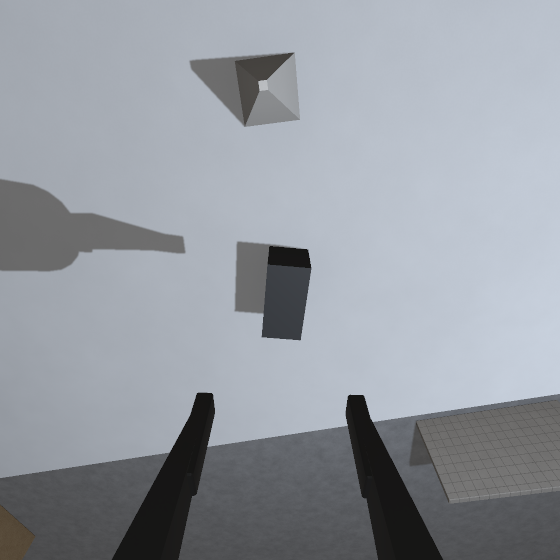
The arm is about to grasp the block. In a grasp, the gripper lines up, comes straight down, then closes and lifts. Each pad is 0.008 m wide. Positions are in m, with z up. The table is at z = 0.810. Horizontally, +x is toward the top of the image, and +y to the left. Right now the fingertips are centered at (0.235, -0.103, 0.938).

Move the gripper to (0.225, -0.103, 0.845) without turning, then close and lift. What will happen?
The fingers miss it, and close on air.
